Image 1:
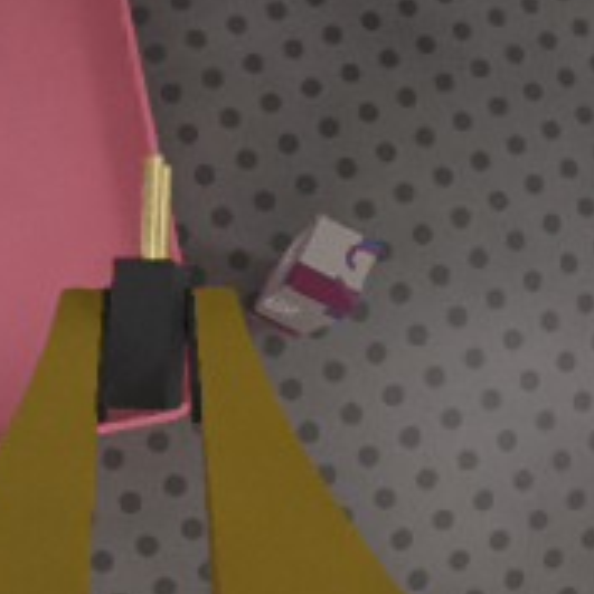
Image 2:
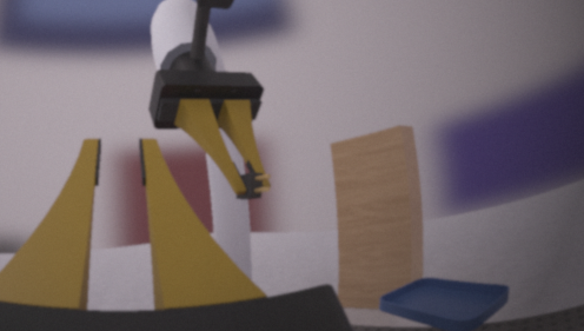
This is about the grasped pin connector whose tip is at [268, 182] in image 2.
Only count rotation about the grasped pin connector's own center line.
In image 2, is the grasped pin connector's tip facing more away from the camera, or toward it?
Toward

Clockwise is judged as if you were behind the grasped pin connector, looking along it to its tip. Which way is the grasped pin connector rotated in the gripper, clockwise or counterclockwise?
Counterclockwise
